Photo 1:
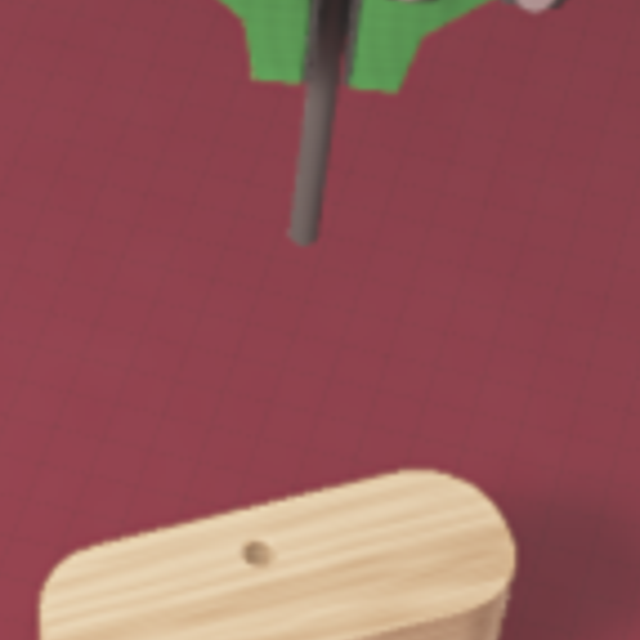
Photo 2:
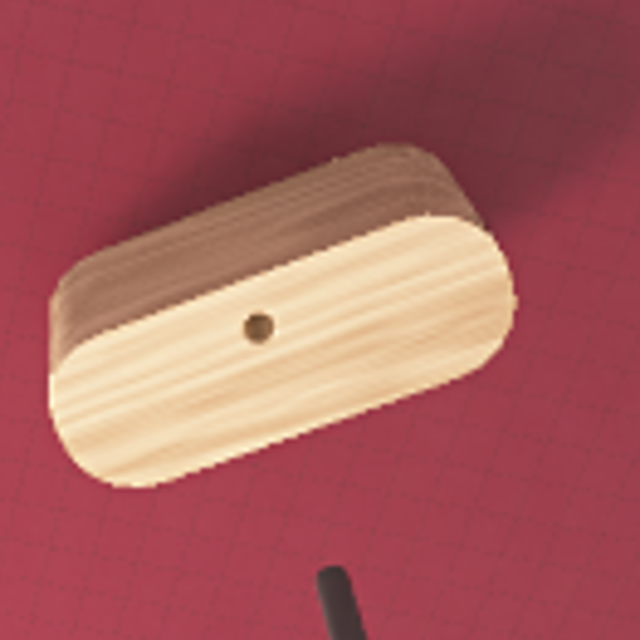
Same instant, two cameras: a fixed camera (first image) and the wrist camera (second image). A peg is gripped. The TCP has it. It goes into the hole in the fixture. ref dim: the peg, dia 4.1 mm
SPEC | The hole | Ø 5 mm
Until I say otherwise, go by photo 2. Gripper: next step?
Shift the peg 1 mm left. Then slide it straight in.
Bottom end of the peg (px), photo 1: (304, 234)
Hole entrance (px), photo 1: (259, 552)
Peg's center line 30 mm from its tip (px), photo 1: (325, 67)
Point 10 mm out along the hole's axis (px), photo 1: (264, 509)
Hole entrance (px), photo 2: (259, 328)
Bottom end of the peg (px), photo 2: (332, 580)
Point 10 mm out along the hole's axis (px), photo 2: (267, 358)
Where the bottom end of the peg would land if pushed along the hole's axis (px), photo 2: (263, 325)
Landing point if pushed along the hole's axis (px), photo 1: (263, 550)
